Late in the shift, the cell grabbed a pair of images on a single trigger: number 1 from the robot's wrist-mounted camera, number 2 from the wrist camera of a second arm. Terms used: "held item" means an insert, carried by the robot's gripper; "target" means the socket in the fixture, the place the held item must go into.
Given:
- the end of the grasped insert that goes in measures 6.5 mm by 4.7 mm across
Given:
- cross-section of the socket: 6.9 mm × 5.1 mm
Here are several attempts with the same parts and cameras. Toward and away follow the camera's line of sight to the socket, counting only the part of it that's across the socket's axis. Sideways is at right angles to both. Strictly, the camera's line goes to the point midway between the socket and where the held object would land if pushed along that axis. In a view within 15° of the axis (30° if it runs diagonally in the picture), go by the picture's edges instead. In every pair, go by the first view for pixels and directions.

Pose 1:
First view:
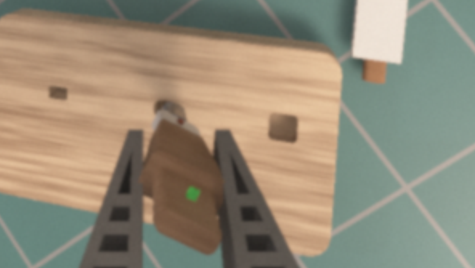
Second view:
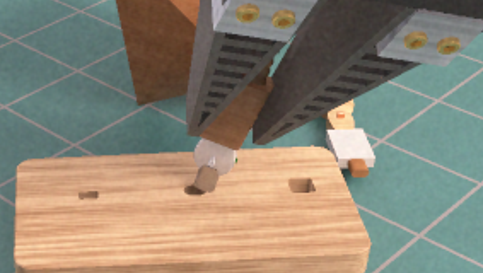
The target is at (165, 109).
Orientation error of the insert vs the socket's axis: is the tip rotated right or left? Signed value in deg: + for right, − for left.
-13

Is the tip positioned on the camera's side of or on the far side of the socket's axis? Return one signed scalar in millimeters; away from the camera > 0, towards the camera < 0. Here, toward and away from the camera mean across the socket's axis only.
-1.4

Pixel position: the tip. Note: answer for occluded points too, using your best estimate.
(173, 111)

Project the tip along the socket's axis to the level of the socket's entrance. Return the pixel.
(174, 109)

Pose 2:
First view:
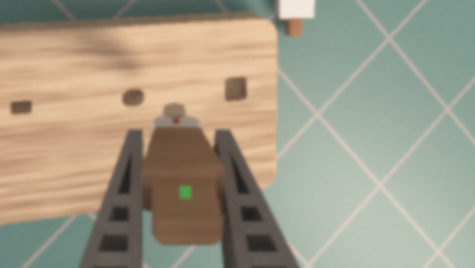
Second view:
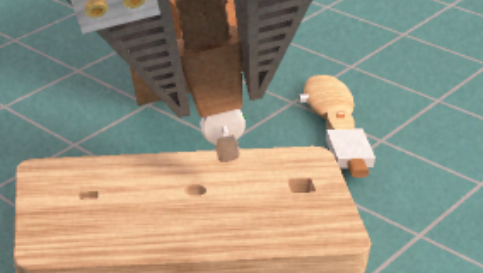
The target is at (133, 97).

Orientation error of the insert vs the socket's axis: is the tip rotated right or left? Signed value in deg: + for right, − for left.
11

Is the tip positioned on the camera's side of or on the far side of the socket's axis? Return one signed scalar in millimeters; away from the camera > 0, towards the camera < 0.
4.7

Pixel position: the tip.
(174, 111)

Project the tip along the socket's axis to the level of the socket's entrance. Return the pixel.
(164, 95)

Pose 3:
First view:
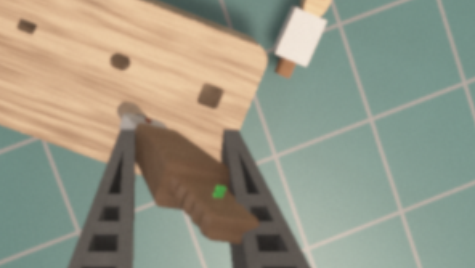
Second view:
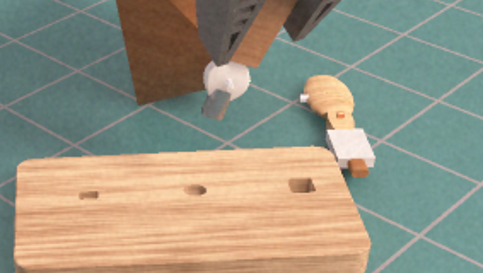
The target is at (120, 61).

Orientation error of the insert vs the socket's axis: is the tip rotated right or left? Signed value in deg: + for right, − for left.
-20

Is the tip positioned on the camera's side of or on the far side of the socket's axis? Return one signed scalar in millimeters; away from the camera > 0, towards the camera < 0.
4.0

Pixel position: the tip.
(127, 110)

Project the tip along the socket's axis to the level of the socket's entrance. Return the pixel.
(124, 73)

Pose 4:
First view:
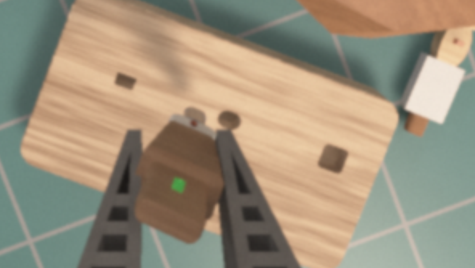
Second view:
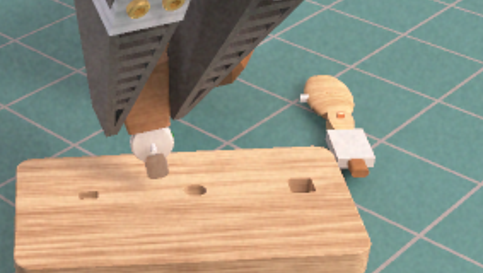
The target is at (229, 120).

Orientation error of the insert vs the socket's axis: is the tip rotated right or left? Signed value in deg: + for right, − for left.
9

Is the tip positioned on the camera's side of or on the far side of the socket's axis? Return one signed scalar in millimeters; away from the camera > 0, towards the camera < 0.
-6.6

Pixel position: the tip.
(194, 116)

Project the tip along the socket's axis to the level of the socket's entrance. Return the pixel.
(192, 106)

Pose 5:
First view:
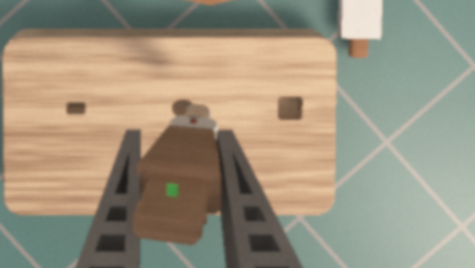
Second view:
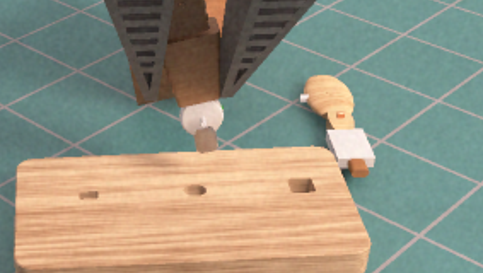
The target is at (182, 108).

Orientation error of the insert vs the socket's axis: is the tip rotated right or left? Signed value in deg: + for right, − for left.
11

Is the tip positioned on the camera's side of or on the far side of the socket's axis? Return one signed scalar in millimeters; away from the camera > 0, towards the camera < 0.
-3.2

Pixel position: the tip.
(198, 112)

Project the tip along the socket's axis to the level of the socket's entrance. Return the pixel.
(194, 95)
